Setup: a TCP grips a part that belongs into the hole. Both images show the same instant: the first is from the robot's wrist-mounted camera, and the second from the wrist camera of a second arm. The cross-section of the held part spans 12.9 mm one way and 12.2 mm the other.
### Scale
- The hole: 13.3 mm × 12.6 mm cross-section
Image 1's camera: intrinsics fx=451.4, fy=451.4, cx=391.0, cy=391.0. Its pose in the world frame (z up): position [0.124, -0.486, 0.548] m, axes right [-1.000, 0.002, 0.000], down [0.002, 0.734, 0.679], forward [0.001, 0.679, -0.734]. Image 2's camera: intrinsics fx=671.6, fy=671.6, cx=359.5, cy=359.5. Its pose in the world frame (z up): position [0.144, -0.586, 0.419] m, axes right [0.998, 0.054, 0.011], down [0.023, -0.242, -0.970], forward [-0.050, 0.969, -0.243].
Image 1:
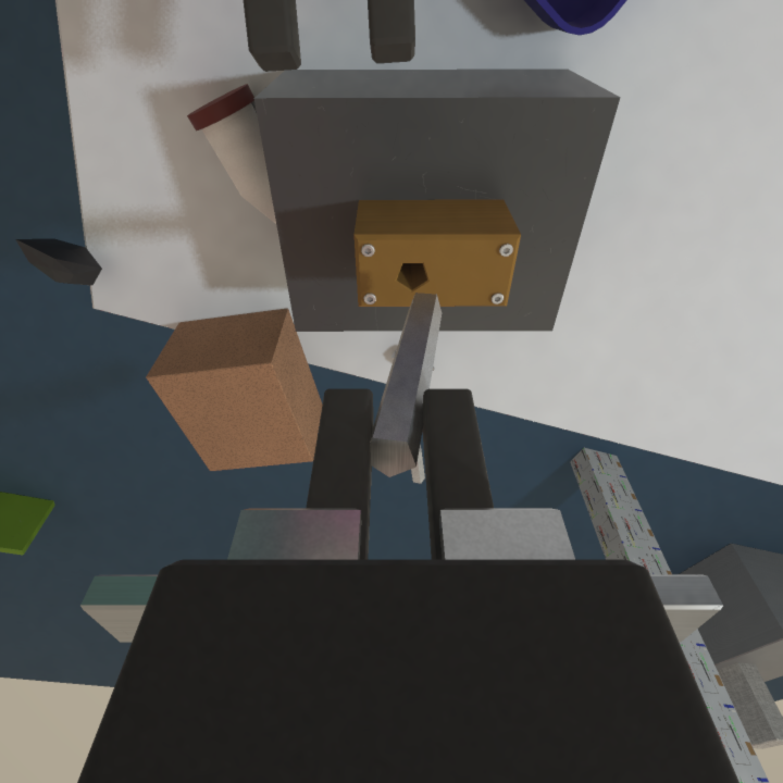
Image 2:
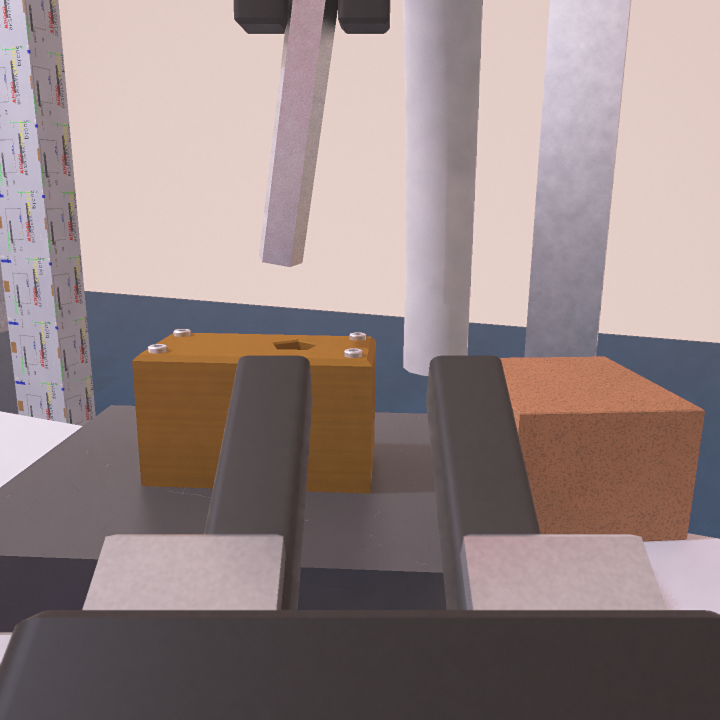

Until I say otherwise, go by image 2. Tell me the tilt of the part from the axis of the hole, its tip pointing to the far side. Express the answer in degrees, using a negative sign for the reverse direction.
8
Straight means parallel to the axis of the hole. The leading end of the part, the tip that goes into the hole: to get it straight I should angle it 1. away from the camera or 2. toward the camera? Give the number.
2
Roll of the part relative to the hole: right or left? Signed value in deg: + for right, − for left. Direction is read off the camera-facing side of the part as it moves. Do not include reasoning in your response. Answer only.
0
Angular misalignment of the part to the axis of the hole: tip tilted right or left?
left
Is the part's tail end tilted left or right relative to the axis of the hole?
right
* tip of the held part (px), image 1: [425, 306]
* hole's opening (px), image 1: [412, 276]
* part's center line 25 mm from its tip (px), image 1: [417, 339]
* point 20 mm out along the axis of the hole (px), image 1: [414, 301]
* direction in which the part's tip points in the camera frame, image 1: [0.16, -0.58, 0.80]
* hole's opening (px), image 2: [295, 344]
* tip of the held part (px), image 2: [279, 260]
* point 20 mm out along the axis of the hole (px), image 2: [294, 277]
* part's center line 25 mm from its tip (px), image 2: [290, 172]
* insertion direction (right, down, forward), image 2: [-0.01, 0.97, 0.24]
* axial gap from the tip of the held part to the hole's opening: 25 mm
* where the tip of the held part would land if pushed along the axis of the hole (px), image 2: [281, 345]
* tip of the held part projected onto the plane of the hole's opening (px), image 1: [422, 274]
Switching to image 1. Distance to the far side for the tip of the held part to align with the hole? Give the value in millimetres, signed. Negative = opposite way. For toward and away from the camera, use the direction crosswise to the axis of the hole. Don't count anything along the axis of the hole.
0
